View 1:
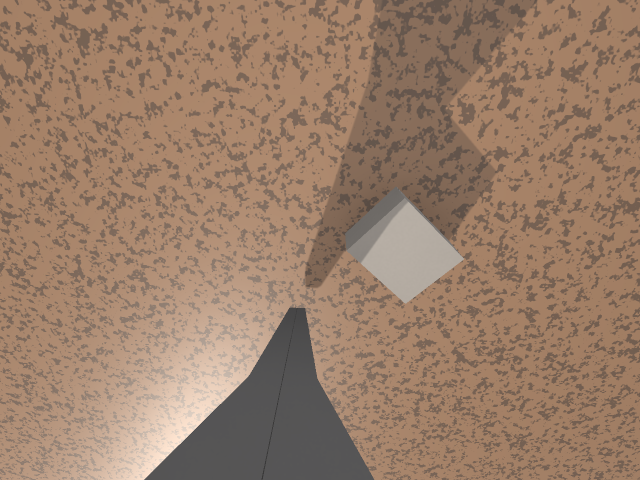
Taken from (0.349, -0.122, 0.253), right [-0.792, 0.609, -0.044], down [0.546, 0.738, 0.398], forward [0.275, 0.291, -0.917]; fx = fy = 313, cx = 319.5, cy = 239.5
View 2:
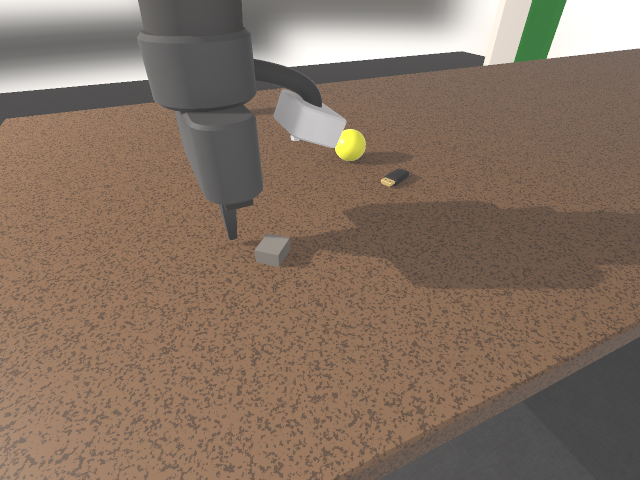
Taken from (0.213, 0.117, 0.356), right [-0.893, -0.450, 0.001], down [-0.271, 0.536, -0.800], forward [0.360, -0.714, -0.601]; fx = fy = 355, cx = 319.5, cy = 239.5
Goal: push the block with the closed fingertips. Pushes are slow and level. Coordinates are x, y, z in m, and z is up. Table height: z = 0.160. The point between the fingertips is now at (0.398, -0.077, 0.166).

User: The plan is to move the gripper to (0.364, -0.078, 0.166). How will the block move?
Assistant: It slides along with almost no turn.

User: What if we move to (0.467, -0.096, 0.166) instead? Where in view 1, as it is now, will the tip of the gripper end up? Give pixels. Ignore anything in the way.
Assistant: (127, 368)
